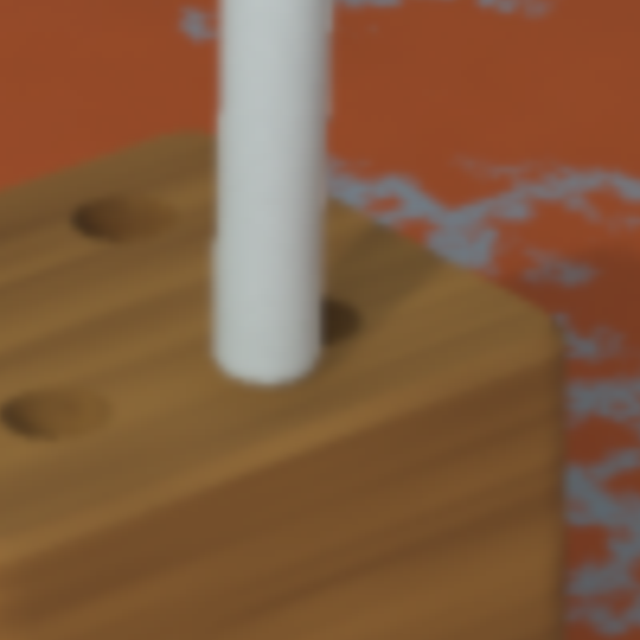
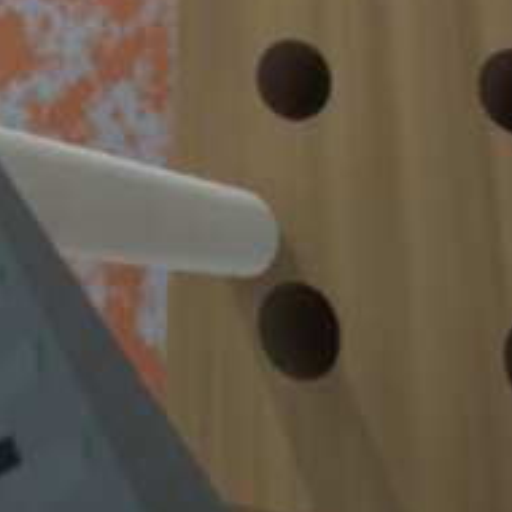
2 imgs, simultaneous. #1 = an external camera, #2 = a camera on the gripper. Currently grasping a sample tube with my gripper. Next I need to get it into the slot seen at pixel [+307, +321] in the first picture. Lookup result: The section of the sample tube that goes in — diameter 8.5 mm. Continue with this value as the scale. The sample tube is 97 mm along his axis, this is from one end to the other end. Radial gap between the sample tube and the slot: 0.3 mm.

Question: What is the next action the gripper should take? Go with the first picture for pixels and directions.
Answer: Swing the sample tube's back end 3° left, pivoting on its tip. Move the sample tube 3.4 mm right and 9.5 mm farther from the camera. Then slide it straight in.
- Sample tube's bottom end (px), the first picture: [266, 360]
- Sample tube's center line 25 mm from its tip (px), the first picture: [274, 75]
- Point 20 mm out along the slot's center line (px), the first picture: [302, 96]
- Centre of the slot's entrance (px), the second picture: [298, 330]
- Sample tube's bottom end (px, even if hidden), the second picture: [244, 233]
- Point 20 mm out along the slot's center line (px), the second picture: [242, 322]
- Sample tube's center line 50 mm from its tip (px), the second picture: [37, 194]
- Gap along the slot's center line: 1.5 mm
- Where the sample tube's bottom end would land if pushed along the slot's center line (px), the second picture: [247, 234]
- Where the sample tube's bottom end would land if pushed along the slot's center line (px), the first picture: [266, 376]
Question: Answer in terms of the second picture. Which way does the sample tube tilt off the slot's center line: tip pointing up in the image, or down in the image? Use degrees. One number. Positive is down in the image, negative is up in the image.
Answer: -2
